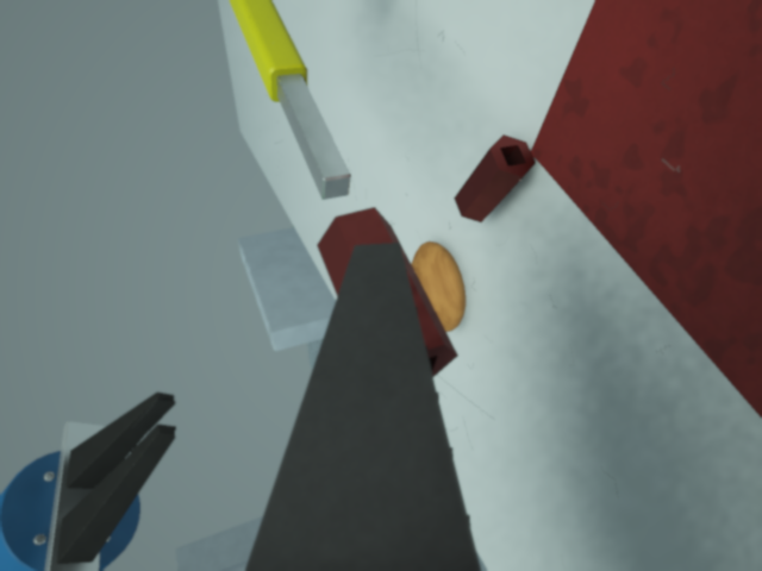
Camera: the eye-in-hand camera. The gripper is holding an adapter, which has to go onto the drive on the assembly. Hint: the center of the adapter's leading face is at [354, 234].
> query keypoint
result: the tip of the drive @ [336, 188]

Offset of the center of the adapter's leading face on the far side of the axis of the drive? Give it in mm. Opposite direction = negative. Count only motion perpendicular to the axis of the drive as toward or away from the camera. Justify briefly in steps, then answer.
Leading end at [354, 234], drive at [336, 188]
Gap along the axis ≈ 15.2 mm
Pushed straight on, it lands at [330, 181]
Its miss has a component of 9.8 px toward the camera
Scale that way ≈ 3.32 px/mm
Offset = 9.8 / 3.32 = 3.0 mm
Final answer: -3.0
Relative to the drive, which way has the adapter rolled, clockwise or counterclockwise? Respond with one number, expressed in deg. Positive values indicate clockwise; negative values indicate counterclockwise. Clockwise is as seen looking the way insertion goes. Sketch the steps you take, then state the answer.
Across its leading end, its midline runs from [318, 243] to [388, 225]
Matched to the drive, that would run from [318, 241] to [388, 227]
So it's rolled about 5° counterclockwise
Final answer: -5
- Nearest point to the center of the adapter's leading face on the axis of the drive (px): [361, 240]
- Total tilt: 0°
